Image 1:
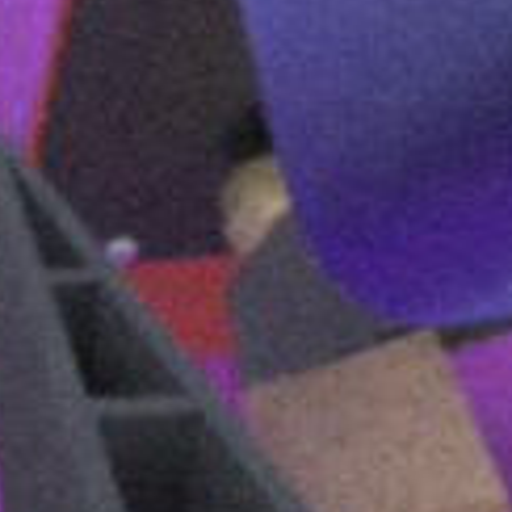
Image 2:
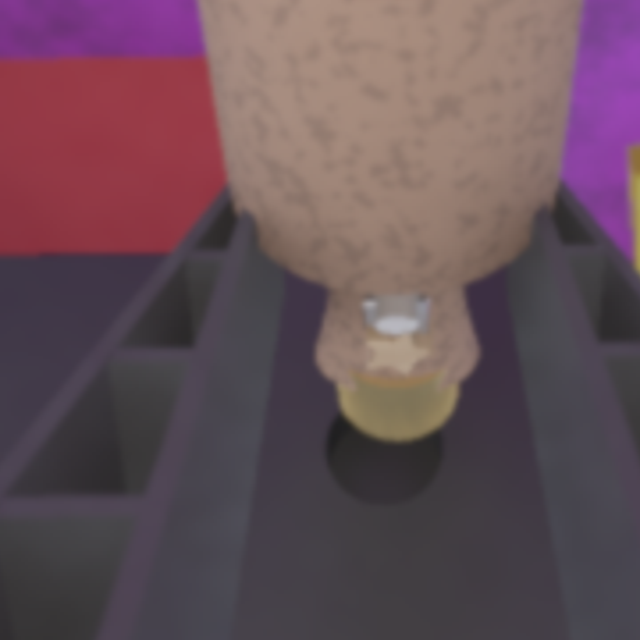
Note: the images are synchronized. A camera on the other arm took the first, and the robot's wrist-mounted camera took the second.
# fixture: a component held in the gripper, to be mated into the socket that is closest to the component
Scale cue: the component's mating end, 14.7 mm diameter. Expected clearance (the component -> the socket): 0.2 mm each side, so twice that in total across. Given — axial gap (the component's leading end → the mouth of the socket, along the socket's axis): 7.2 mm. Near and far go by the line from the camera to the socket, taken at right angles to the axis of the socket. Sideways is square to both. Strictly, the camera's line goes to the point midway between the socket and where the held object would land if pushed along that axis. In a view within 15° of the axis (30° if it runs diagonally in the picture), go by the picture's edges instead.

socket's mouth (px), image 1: (259, 134)
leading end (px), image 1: (260, 182)
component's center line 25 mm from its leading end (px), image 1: (311, 303)
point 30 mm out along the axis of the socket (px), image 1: (331, 258)
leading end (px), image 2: (397, 390)
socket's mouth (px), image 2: (384, 446)
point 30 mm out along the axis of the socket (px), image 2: (380, 333)
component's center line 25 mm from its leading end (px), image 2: (395, 256)
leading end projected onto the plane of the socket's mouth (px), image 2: (398, 415)
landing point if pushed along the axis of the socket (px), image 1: (244, 154)
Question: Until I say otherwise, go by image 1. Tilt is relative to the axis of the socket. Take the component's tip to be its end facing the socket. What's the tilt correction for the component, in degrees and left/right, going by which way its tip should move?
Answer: 5.4° left
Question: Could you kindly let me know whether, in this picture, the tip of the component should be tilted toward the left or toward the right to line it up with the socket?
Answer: The tip should be tilted toward the left.
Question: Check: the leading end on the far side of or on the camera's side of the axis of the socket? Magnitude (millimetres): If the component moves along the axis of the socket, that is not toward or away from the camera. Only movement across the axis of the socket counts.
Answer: 2.2 mm to the far side
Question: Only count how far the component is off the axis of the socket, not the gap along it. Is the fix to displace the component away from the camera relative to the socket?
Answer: No
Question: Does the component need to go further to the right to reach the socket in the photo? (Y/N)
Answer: Y
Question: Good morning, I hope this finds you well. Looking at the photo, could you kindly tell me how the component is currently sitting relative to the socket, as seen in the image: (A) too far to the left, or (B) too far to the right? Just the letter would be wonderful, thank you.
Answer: A
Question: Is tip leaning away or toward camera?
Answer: toward
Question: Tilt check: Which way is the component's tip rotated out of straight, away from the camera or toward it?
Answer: The tip is rotated 7.4° toward the camera.
